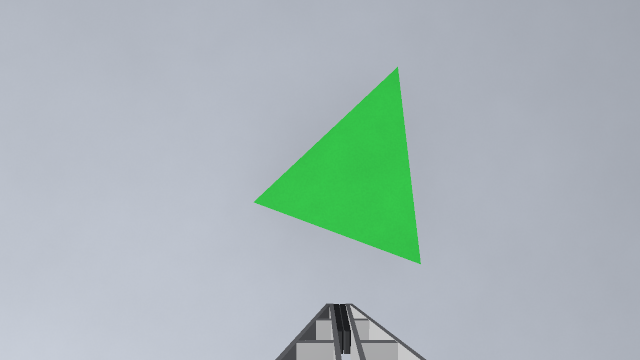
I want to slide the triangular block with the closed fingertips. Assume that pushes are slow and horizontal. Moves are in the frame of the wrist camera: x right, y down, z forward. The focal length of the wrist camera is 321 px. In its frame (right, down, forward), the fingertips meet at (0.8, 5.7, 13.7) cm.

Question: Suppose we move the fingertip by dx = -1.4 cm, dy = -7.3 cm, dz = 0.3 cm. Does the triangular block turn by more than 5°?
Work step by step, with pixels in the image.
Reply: The push goes from (339, 313) to (306, 144).
In the image, it goes mostly up.
The center of mass is at (354, 178).
The push's line passes left of the center of mass.
Pushing up, left of the center of mass, turns it clockwise.
Answer: Yes

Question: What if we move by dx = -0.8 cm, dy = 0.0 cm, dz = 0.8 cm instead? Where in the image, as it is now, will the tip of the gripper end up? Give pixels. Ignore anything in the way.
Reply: (321, 306)

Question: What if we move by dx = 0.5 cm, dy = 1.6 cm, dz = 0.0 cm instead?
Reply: (350, 350)
